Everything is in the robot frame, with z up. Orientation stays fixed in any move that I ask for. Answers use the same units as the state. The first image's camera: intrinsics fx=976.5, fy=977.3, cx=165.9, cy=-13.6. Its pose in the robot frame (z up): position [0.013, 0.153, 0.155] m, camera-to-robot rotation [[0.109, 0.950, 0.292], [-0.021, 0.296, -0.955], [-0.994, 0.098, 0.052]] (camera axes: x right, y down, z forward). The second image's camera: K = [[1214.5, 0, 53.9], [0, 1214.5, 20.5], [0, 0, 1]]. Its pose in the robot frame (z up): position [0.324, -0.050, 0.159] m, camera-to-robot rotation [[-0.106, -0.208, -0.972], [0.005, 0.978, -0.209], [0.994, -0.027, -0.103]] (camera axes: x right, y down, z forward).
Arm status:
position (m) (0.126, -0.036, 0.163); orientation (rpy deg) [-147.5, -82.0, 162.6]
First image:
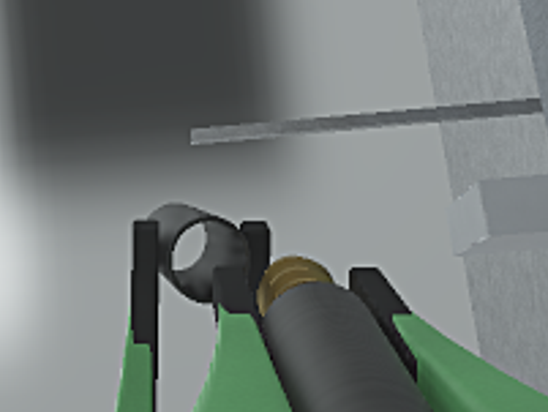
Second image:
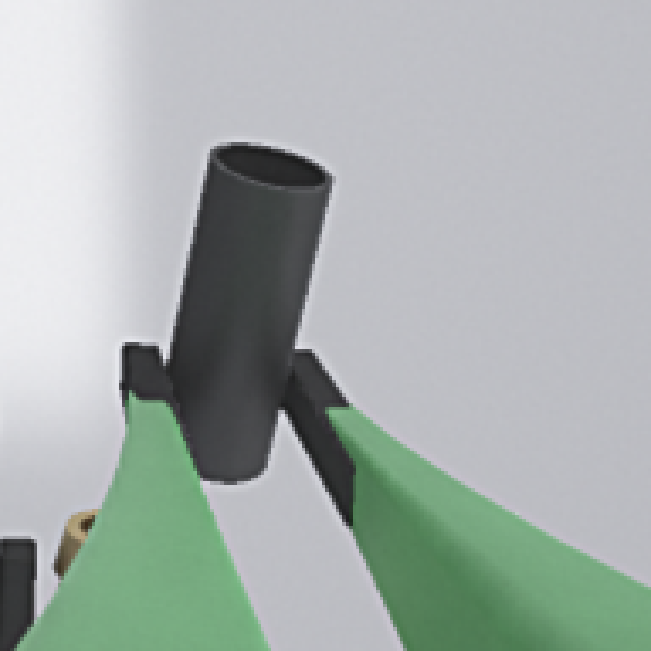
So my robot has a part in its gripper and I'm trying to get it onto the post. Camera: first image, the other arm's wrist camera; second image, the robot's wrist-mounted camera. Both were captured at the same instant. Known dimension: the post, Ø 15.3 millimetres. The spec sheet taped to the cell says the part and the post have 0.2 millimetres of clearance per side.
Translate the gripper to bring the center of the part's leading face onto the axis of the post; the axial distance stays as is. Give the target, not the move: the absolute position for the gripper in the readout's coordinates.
(0.129, -0.036, 0.148)
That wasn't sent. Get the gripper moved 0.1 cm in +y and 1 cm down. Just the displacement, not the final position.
(0.000, 0.001, -0.010)
